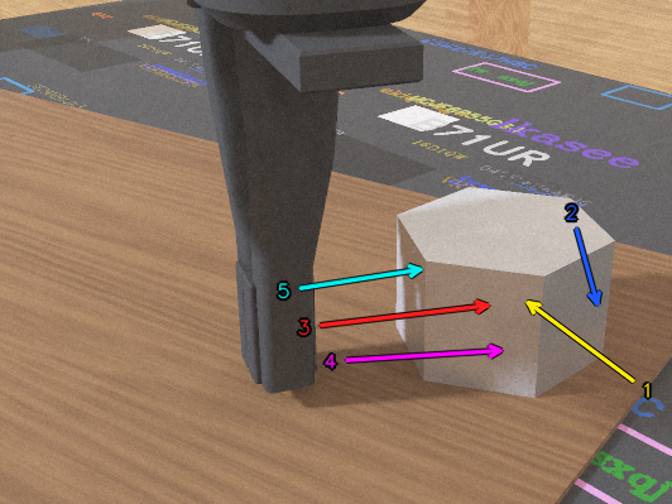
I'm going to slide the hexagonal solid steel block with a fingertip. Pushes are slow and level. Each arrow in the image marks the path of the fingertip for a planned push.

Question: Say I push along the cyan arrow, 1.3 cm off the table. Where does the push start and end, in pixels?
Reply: From [301, 288] to [420, 269]

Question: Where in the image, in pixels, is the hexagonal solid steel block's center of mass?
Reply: [499, 285]

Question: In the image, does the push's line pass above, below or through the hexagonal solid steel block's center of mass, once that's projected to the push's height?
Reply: Above it

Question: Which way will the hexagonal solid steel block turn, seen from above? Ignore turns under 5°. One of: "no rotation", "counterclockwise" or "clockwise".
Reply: clockwise
